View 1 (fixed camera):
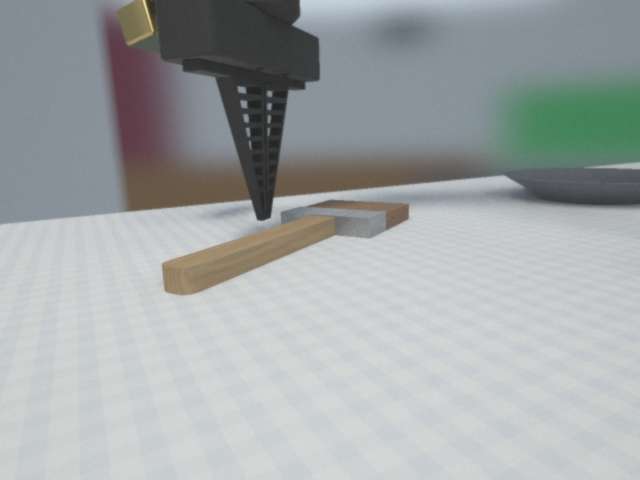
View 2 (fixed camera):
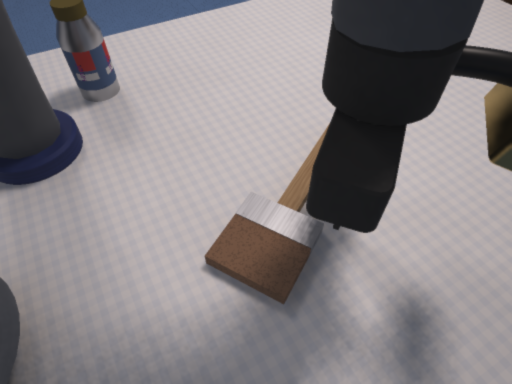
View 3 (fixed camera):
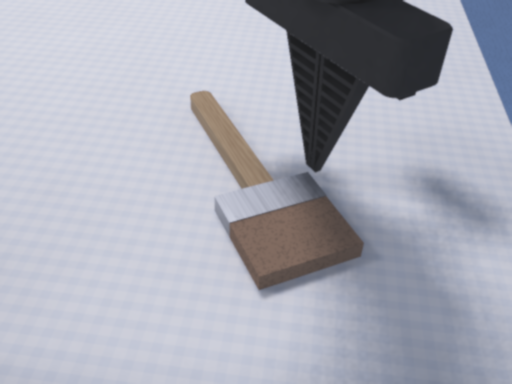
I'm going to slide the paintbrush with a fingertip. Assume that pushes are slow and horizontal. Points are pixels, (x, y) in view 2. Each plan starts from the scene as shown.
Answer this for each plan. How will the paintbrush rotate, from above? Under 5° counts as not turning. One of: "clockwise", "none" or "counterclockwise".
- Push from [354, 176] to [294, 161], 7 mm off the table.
counterclockwise
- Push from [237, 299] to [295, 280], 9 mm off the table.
counterclockwise
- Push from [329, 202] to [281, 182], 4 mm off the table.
counterclockwise
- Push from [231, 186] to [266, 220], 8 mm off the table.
counterclockwise
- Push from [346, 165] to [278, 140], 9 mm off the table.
counterclockwise
